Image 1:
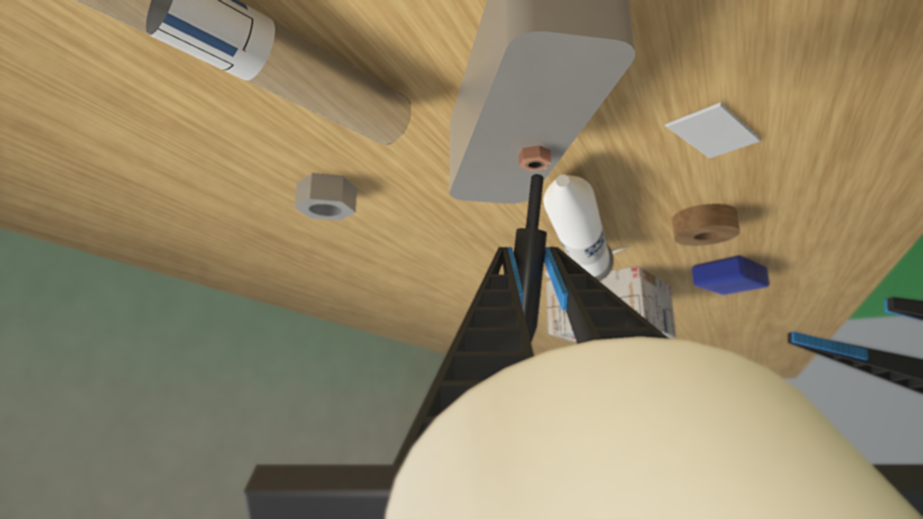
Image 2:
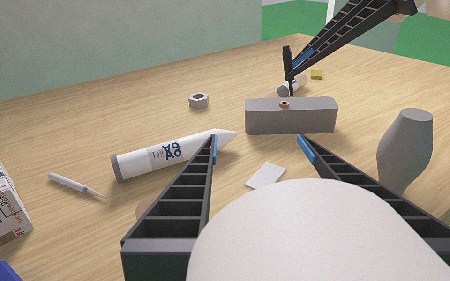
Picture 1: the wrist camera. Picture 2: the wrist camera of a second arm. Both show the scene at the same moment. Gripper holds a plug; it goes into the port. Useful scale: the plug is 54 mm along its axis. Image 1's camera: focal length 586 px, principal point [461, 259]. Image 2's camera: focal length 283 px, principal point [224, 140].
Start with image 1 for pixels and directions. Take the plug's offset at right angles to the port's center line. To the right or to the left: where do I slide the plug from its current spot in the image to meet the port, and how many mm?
To the left, 1 mm

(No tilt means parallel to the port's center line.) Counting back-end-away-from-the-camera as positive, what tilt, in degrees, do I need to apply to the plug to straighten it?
-7 degrees

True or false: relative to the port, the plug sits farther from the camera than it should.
False

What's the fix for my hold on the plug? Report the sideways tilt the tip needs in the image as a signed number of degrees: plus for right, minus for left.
-8°
